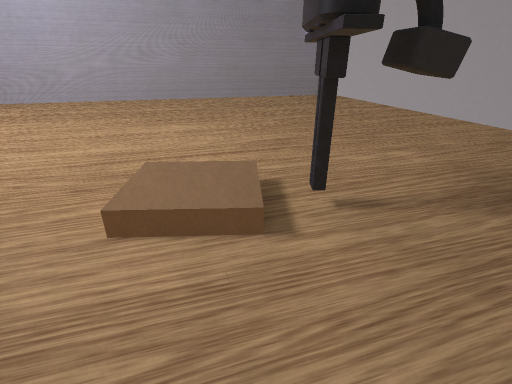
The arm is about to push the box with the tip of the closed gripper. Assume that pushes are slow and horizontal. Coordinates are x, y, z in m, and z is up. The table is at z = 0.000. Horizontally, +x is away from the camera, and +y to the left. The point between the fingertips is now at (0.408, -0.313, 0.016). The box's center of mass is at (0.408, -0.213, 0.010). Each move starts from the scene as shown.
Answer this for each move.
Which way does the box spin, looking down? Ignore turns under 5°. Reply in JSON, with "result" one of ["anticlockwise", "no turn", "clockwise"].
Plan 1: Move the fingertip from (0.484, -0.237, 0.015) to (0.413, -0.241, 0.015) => {"result": "clockwise"}
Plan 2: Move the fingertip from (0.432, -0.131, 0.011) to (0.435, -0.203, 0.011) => {"result": "clockwise"}
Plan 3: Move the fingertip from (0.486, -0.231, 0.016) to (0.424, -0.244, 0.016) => {"result": "clockwise"}
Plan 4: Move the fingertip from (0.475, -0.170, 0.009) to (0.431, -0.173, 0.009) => {"result": "anticlockwise"}
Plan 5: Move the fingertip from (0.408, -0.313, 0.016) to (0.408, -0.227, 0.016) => {"result": "no turn"}
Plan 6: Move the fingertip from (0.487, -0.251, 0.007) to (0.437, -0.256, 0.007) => {"result": "clockwise"}
